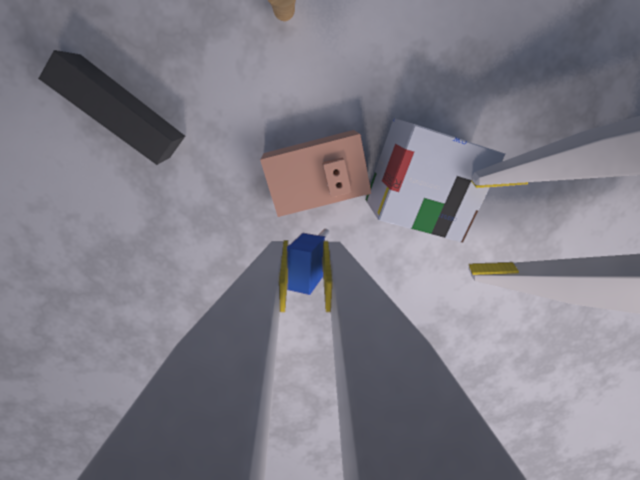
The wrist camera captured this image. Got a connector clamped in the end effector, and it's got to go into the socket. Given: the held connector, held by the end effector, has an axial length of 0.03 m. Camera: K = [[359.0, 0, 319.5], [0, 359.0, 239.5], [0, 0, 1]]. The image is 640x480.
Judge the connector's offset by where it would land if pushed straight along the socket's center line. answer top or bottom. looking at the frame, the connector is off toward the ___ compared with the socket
bottom

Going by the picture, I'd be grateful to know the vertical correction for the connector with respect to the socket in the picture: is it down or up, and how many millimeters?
Up, 8.4 mm

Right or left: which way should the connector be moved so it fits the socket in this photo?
right

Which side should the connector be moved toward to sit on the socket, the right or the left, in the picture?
right

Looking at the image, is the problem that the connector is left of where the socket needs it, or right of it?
It's left of it.

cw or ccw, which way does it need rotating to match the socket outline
ccw

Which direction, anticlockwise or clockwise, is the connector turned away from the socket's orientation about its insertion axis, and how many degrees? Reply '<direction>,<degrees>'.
clockwise,16.0

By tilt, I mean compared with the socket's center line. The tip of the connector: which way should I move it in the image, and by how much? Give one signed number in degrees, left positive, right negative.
22.8°
